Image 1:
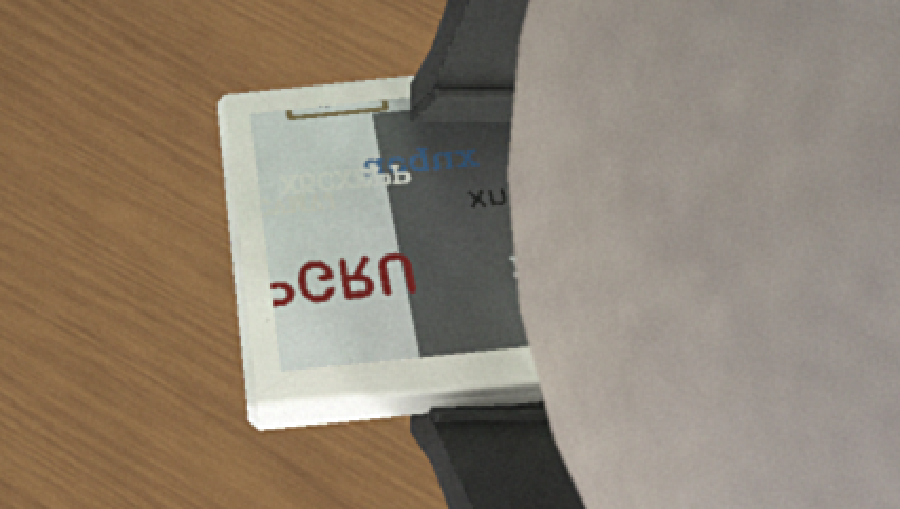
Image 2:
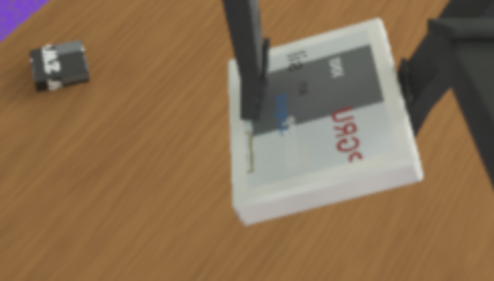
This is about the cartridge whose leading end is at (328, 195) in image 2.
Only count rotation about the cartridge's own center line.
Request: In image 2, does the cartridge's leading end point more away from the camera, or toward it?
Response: toward

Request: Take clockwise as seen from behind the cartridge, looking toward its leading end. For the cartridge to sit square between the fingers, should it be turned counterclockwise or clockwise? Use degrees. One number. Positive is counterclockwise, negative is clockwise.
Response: +27

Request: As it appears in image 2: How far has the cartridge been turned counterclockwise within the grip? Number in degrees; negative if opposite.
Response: +27

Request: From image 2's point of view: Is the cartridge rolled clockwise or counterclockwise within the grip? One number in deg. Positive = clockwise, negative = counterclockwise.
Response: -27

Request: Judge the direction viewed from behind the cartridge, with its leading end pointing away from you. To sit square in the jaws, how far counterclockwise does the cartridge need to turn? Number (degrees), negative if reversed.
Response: +27
